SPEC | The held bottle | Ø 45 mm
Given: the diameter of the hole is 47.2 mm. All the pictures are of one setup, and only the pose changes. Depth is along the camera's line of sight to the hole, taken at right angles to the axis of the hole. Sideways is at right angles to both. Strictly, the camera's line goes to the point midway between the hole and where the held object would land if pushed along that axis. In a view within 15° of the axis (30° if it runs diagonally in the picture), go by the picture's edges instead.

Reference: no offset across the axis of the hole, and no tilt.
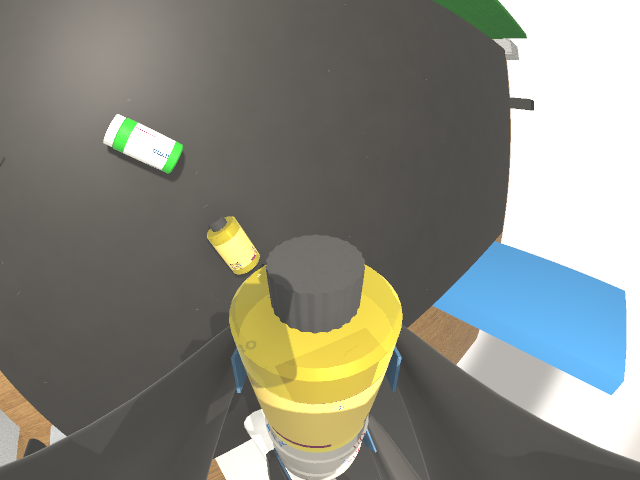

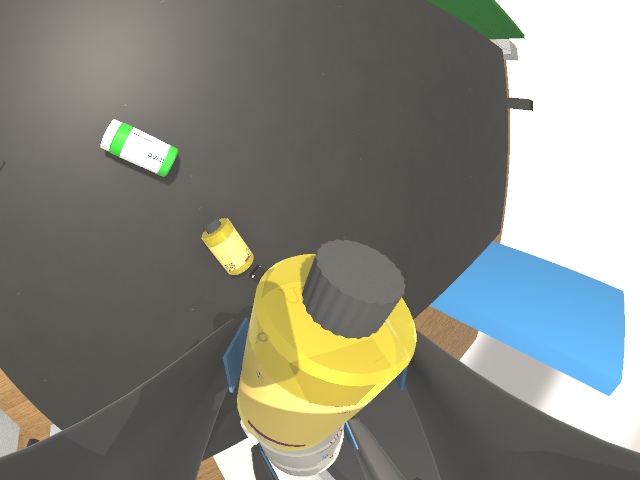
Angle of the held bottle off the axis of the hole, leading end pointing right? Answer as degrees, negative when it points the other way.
-16

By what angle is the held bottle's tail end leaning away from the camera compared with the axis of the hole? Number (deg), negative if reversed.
-4

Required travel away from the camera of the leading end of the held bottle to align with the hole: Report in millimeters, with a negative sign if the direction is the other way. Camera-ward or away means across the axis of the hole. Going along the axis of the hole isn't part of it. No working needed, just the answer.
3

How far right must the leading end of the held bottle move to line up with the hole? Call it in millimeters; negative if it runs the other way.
3

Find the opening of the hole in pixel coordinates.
[296, 410]

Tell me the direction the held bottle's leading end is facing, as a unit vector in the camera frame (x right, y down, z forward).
[-0.29, 0.79, 0.54]

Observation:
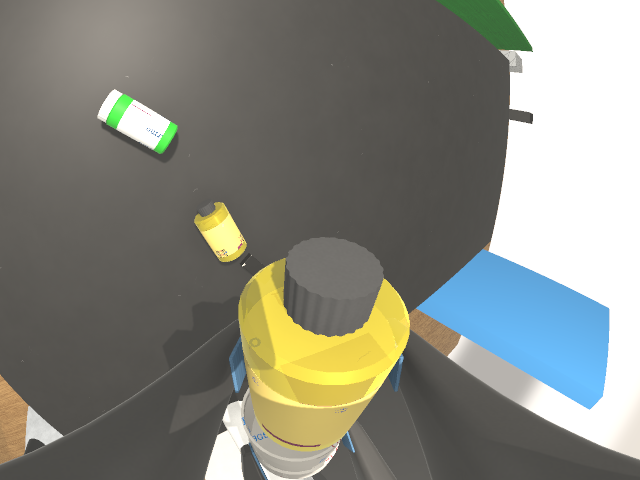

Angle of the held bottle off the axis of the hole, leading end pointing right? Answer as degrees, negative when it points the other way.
-2

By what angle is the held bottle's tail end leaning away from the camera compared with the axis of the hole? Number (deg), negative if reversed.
0

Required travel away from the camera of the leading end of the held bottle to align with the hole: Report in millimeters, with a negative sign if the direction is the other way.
-1

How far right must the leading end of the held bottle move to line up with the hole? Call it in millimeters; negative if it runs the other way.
-4

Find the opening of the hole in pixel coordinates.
[295, 410]

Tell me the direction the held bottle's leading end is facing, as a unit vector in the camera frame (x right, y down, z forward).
[-0.12, 0.81, 0.57]

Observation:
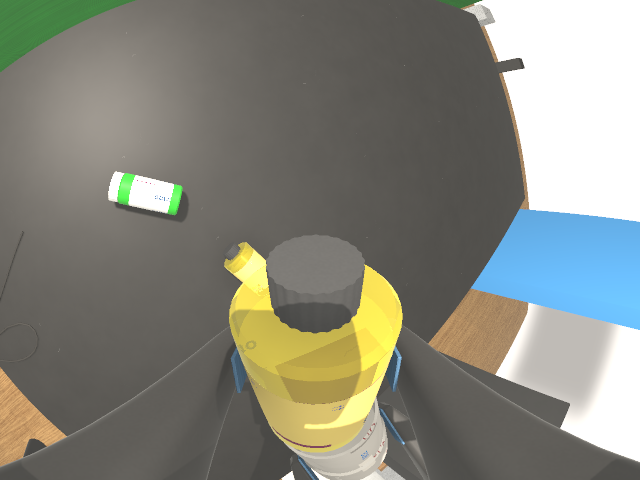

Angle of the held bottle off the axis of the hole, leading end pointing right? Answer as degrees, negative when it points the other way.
-12

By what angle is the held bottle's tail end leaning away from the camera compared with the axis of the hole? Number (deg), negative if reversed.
-9

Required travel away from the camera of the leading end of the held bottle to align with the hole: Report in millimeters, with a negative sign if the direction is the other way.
0

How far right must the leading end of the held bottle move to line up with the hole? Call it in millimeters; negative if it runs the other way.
2

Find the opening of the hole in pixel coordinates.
[325, 410]

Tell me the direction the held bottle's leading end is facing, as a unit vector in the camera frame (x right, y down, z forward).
[0.00, 0.83, 0.56]

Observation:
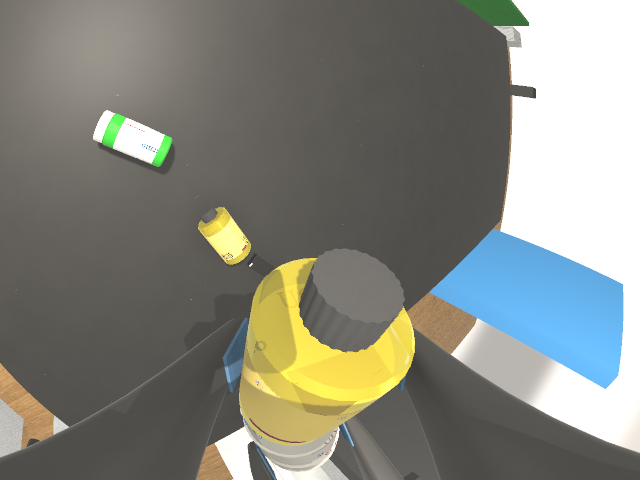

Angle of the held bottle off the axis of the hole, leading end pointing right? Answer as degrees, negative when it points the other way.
-15

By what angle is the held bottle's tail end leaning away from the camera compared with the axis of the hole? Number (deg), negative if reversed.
-6

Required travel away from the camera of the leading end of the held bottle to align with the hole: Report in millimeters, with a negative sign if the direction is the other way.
-1

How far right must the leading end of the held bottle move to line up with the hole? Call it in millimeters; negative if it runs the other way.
0

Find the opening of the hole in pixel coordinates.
[291, 410]

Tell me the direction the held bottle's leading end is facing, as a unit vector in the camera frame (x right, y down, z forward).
[-0.28, 0.74, 0.61]

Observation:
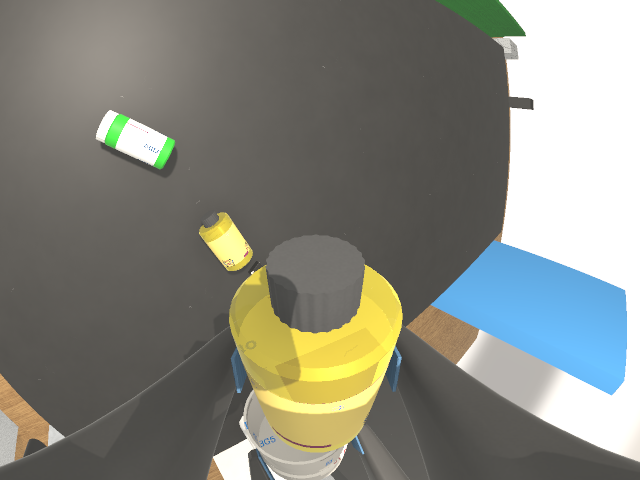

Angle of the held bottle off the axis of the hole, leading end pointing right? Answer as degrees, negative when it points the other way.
0

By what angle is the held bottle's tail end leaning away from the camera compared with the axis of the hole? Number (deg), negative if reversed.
0

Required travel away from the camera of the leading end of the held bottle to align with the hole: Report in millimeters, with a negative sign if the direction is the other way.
-1

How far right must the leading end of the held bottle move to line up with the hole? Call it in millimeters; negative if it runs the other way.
-9

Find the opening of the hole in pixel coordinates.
[297, 413]

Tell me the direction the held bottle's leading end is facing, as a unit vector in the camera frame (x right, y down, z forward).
[0.00, 0.83, 0.56]

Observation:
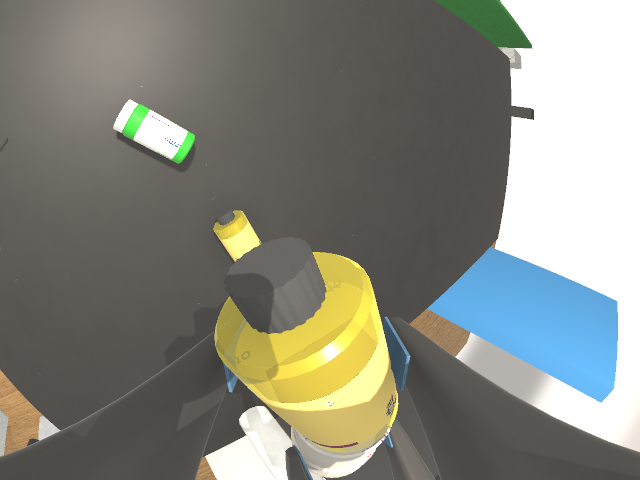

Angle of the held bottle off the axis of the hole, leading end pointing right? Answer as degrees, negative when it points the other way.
20

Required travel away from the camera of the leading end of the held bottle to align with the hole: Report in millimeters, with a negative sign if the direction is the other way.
3

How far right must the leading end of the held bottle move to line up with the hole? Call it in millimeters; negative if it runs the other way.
-1

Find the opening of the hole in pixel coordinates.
[343, 409]

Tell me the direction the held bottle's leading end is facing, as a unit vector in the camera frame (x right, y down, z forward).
[0.31, 0.80, 0.52]

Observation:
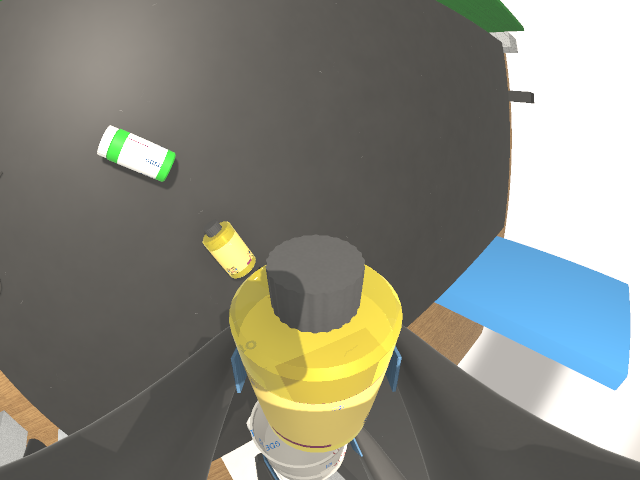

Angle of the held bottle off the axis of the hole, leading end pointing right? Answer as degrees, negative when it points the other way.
-2

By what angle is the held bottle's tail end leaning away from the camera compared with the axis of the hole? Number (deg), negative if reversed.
0

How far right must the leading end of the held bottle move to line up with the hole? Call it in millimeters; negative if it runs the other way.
-9

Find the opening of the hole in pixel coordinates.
[298, 421]

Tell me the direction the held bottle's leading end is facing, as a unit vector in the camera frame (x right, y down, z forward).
[0.00, 0.83, 0.56]
